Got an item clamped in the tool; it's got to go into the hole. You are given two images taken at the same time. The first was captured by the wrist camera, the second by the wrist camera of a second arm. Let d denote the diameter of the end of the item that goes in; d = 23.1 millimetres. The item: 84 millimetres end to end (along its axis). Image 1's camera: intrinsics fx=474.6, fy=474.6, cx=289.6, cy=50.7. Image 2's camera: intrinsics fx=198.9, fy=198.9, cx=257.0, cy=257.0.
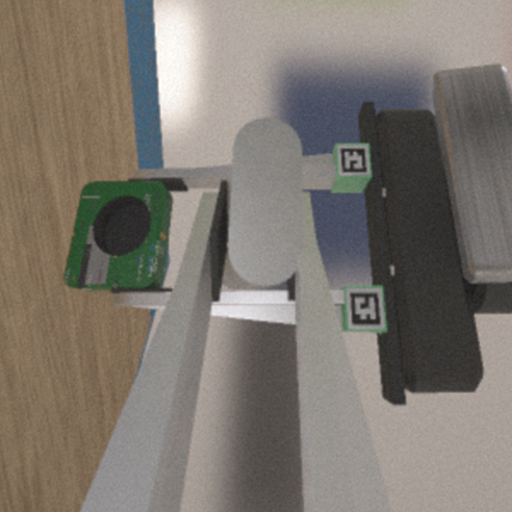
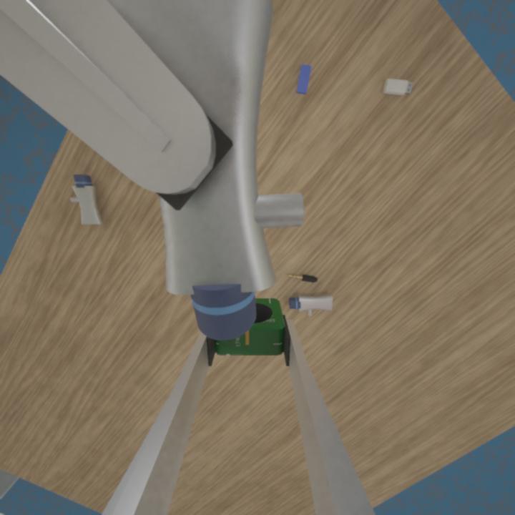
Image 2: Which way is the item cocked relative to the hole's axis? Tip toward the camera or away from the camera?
away
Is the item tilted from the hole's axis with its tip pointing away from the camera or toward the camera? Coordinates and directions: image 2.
away
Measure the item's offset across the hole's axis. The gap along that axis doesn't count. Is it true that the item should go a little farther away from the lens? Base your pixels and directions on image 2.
Yes
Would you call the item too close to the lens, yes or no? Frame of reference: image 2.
Yes
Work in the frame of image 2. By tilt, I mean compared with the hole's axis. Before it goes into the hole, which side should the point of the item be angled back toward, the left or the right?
It should be angled back toward the left.
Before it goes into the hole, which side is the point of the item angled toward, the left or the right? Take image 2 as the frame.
It's angled toward the right.
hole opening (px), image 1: (122, 224)
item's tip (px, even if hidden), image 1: (235, 234)
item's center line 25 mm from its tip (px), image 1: (241, 226)
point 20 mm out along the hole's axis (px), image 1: (109, 215)
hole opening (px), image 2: (253, 312)
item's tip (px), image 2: (227, 318)
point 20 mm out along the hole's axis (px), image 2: (253, 285)
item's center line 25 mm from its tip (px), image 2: (219, 262)
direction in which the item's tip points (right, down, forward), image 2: [0.05, 0.90, 0.42]
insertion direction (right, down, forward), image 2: [0.00, 0.96, 0.27]
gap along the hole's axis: 2.99 cm
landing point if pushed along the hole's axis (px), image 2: (230, 378)
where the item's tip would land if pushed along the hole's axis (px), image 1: (240, 245)
